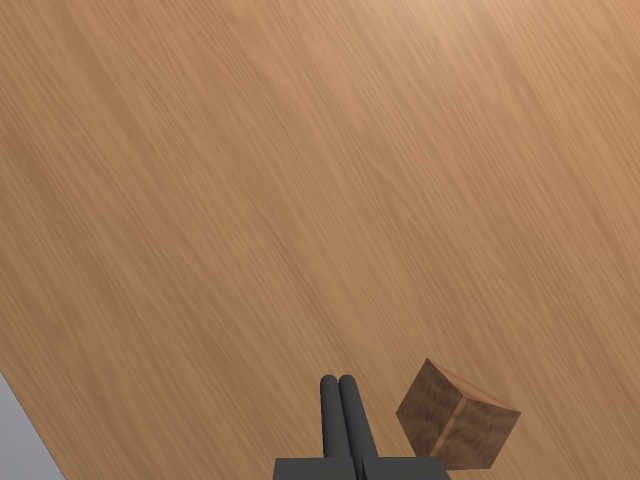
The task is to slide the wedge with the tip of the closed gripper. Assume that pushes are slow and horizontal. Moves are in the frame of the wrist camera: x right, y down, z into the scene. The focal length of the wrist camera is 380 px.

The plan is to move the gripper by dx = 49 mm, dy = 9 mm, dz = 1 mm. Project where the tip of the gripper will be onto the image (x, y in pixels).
(461, 408)

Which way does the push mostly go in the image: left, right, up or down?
right

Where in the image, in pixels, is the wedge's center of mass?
(455, 418)

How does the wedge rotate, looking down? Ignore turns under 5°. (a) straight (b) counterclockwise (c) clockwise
c
